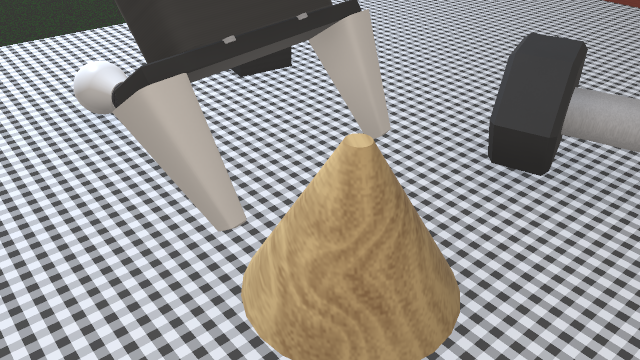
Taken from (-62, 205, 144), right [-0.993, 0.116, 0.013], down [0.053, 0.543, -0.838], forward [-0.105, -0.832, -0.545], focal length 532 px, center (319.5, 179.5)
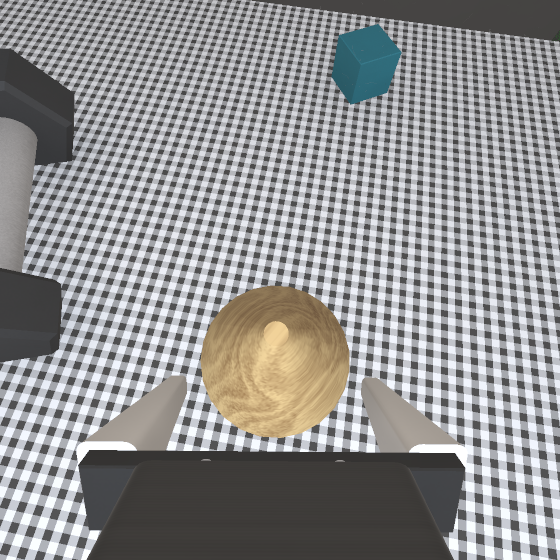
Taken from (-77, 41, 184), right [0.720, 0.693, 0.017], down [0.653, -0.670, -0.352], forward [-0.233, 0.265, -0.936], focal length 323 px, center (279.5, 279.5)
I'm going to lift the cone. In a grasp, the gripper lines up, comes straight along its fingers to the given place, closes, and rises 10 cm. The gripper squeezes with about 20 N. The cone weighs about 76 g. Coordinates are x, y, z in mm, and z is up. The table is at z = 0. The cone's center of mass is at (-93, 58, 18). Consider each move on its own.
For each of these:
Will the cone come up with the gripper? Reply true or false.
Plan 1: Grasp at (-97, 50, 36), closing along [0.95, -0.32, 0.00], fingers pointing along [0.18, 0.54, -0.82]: false
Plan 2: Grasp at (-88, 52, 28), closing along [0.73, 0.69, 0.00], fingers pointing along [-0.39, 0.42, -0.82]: false
